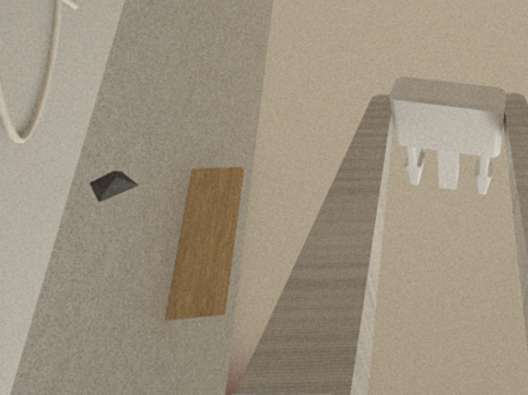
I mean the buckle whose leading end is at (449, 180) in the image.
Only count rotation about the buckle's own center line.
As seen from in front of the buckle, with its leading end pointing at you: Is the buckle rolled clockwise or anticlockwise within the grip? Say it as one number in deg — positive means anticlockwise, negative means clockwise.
10
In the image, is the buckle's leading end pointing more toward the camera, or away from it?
away
